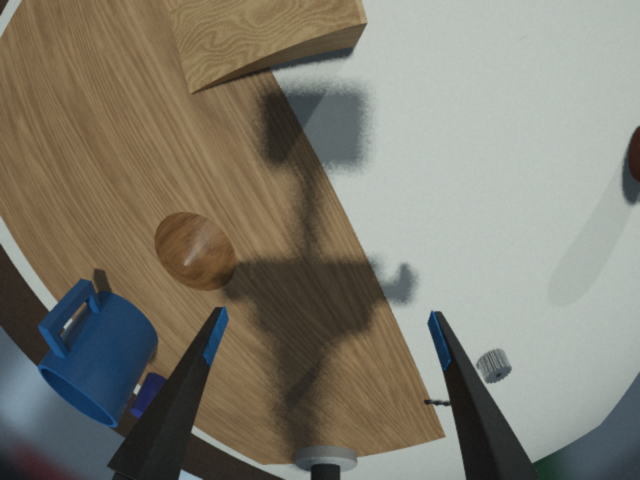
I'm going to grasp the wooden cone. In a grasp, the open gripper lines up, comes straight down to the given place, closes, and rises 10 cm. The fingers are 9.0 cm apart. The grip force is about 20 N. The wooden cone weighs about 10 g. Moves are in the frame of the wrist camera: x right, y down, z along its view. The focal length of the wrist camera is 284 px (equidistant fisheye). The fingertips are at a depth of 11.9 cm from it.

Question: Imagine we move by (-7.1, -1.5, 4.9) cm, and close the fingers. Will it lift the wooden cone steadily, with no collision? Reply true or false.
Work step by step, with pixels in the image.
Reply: Open fingertips: (153, 266) and (281, 272)
Their height above the table: 0.5 cm
Way in: clear.
The fingers overlap it by 1.2 cm from their tips.
They meet a corner or a slope.
That's too steep for friction to hold.
Answer: false

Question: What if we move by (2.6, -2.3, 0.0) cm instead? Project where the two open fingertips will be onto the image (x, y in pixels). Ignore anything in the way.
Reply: (282, 261) and (480, 263)

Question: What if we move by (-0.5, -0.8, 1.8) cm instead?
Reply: (228, 288) and (407, 292)

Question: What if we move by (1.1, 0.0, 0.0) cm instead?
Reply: (251, 314) and (451, 315)

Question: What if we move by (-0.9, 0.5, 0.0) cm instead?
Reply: (210, 323) and (409, 329)

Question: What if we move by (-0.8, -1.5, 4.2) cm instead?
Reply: (236, 270) and (390, 273)

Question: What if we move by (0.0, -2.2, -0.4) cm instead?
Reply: (222, 265) and (435, 269)
